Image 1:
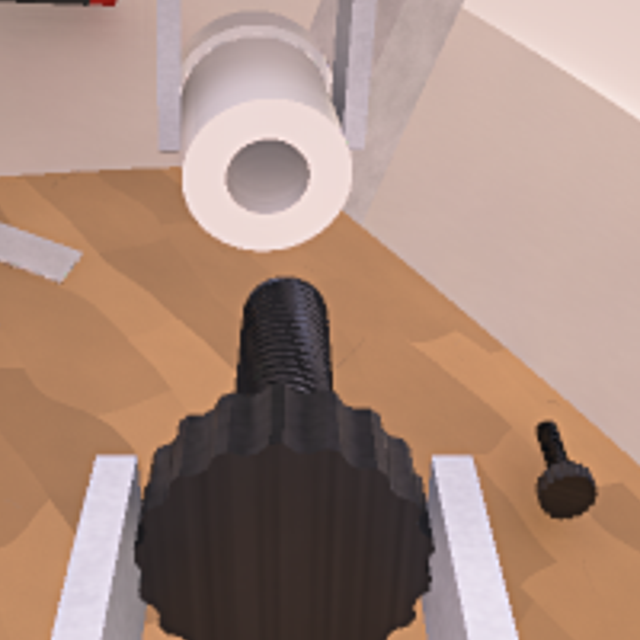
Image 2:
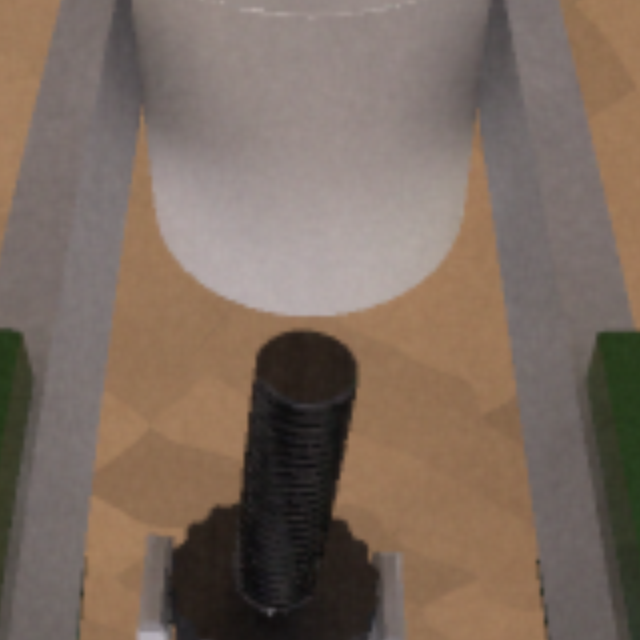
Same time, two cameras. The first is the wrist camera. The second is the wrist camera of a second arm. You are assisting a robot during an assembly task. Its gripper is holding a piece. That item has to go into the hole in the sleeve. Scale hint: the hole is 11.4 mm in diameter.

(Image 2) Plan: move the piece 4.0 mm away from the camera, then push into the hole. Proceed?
Not yet. That move goes the wrong way. Tilt the piece's tail end 6° right and 7° away from the camera, pivoting on its leading end. Move the piece 4.0 mm toward the camera. Then slide it straight in.
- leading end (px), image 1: [285, 313]
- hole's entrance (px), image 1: [267, 177]
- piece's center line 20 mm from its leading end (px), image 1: [284, 402]
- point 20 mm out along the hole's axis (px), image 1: [281, 249]
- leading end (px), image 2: [307, 365]
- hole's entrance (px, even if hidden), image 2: [309, 193]
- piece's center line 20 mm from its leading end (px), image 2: [288, 491]
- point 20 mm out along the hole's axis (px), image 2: [309, 349]
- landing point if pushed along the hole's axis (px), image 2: [307, 155]
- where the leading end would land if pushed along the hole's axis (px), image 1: [265, 203]
